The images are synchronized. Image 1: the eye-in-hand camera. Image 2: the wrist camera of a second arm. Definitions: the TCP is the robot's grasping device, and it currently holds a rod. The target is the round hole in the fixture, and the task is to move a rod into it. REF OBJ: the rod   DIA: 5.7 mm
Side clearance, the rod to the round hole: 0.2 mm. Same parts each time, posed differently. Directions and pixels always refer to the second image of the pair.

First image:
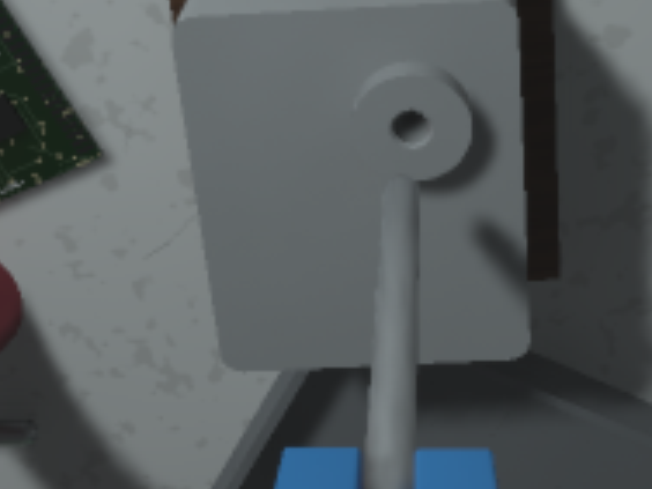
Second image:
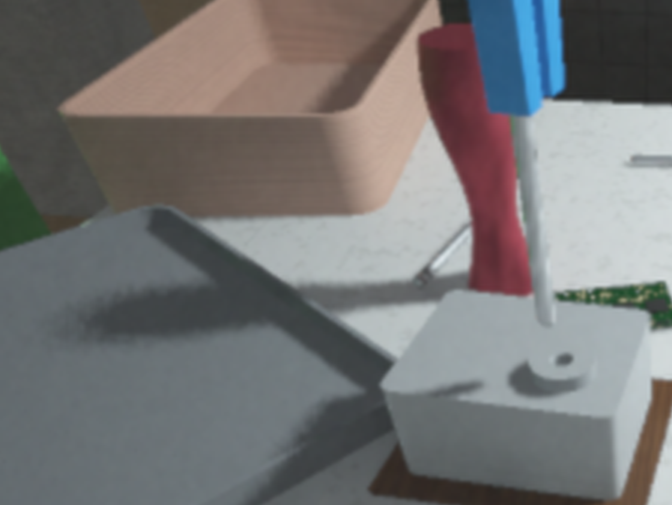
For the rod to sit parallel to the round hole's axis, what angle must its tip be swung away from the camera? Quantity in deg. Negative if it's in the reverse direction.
0.0
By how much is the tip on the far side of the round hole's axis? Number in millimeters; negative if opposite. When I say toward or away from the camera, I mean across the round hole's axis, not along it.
2.8
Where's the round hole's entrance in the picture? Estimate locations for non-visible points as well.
(562, 359)

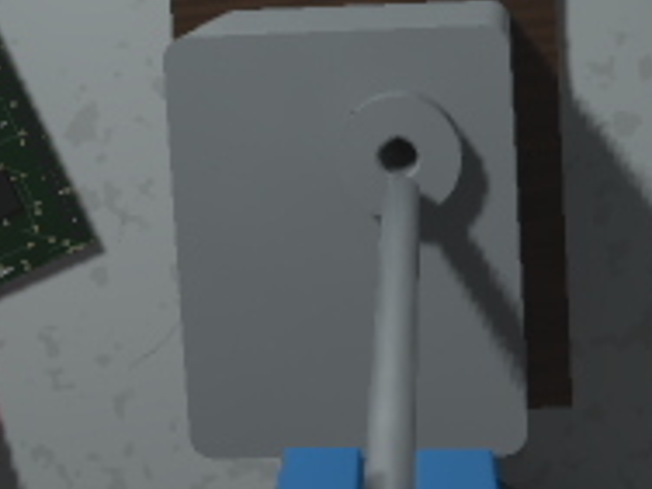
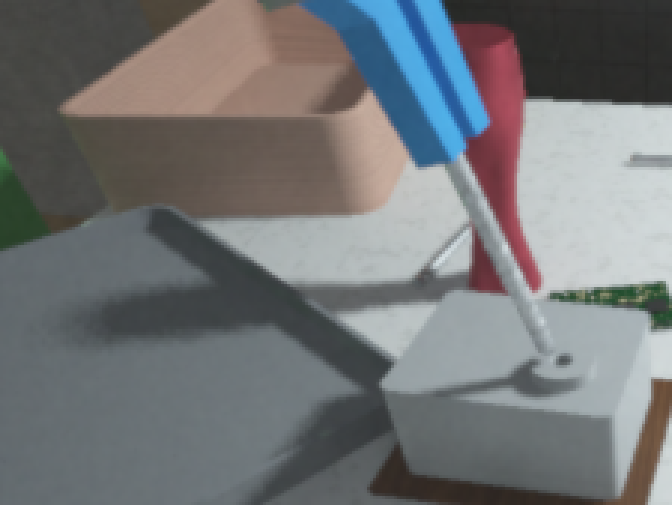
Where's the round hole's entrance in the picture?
(562, 359)

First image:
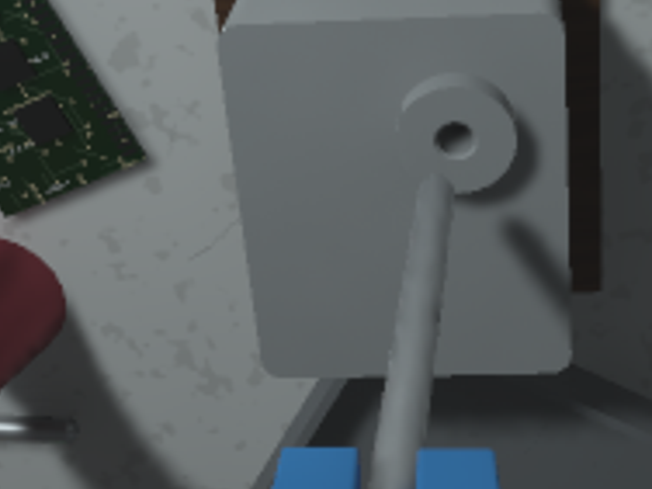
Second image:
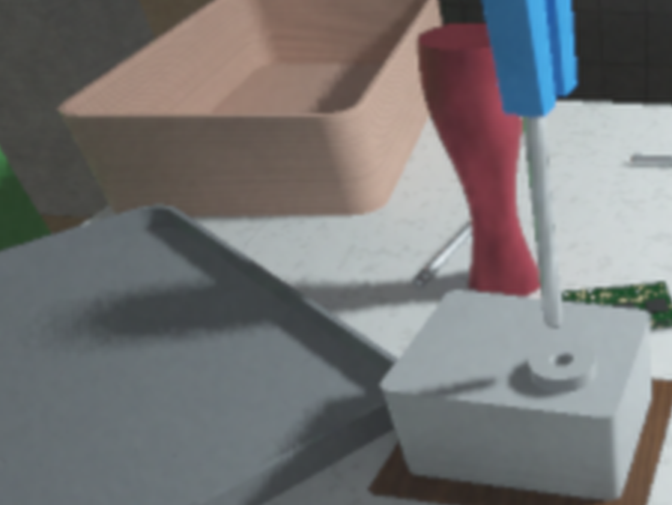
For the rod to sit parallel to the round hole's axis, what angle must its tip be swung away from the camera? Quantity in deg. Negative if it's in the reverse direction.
2.4
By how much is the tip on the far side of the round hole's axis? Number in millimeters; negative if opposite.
3.4
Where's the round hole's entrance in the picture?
(562, 359)

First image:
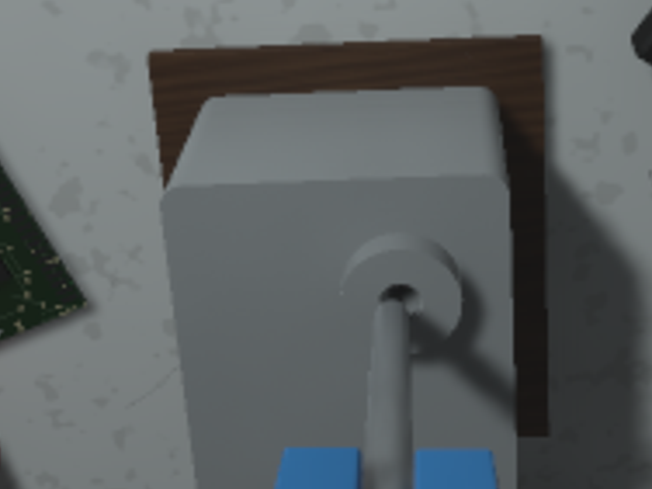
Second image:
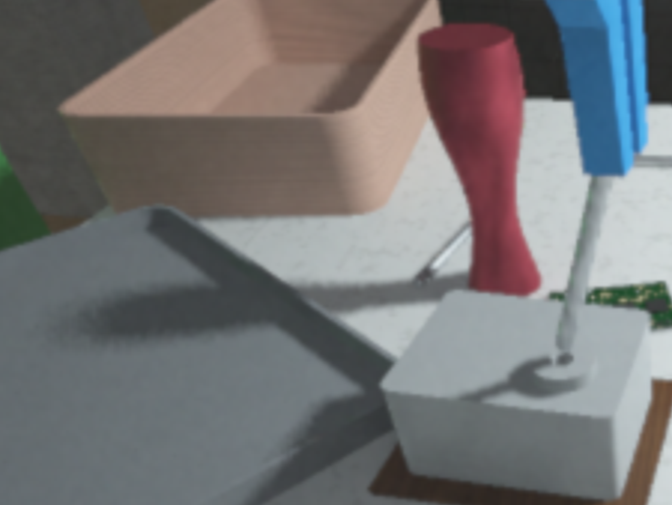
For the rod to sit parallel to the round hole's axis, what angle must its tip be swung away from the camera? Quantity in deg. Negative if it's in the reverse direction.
-7.7
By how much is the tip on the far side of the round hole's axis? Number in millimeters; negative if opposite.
1.3
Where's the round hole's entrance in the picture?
(562, 359)

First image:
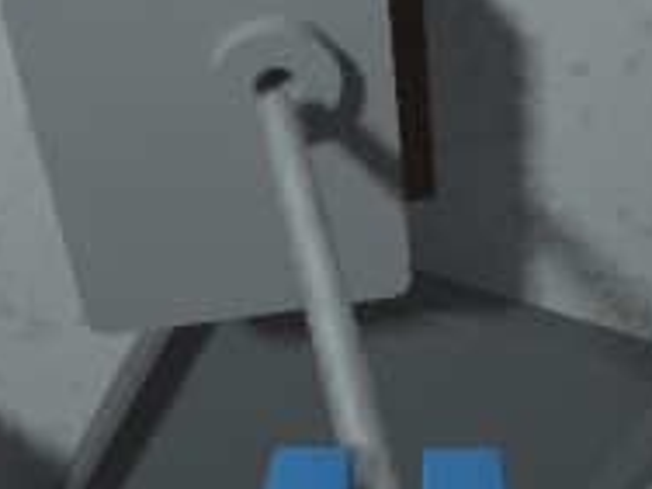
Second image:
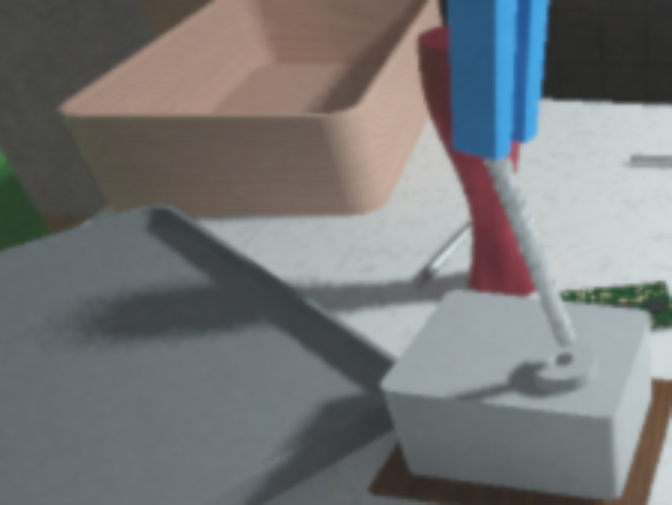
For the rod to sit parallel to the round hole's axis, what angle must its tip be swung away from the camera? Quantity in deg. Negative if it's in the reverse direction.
-4.8
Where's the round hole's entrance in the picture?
(562, 359)

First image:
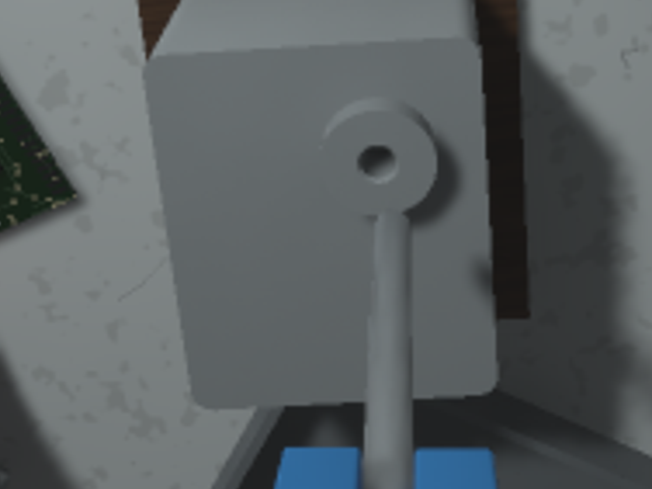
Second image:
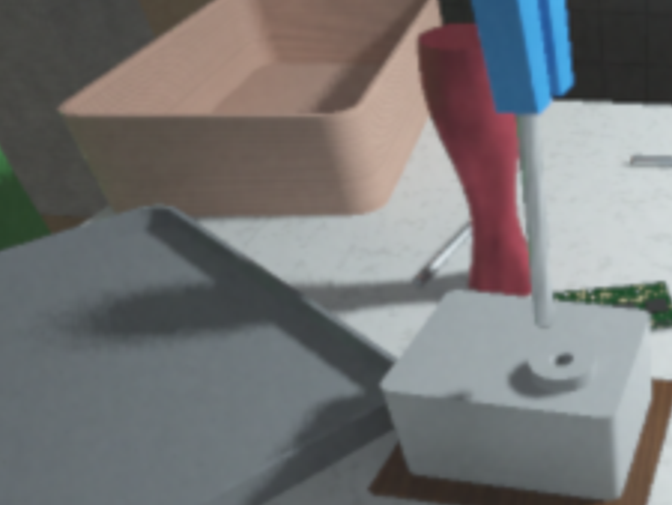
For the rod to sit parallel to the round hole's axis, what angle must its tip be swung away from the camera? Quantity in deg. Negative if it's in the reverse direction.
-1.8
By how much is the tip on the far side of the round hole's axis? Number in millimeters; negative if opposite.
-1.2
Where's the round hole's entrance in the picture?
(562, 359)
